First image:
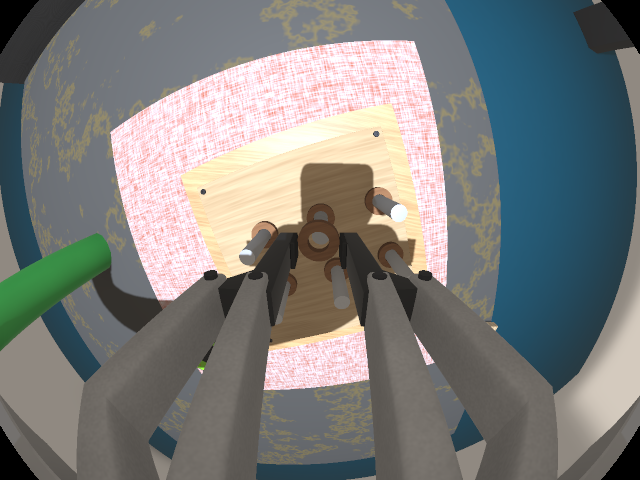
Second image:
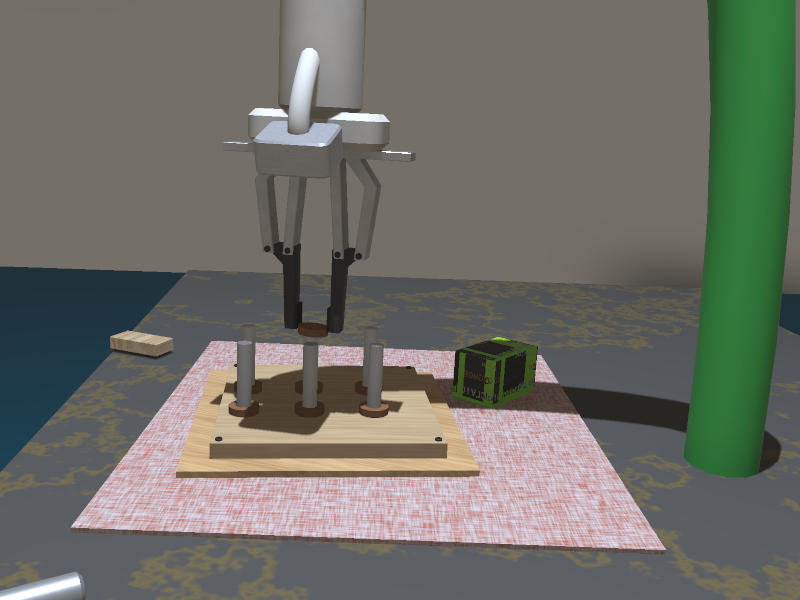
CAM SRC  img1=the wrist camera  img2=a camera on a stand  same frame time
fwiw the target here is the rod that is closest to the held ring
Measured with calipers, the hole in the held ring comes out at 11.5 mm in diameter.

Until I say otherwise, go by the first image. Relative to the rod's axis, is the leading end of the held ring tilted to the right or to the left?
Right
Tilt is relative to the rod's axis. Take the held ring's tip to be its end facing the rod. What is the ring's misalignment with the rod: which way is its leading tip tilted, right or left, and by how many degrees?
Right, 3.9 degrees
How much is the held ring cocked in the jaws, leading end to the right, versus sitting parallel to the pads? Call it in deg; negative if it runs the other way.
+3.9
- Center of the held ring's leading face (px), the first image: [319, 238]
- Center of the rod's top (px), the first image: [321, 235]
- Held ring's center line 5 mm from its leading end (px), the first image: [318, 241]
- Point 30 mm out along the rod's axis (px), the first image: [321, 254]
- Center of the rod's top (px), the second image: [311, 343]
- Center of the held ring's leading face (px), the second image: [312, 333]
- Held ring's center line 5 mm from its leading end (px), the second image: [313, 326]
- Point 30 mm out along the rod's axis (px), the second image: [312, 303]
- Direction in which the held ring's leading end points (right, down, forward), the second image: [-0.12, 0.97, 0.20]
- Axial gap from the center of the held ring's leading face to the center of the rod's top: 8 mm
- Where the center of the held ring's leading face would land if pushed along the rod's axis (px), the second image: [312, 344]
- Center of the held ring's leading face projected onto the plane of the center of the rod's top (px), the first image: [319, 234]
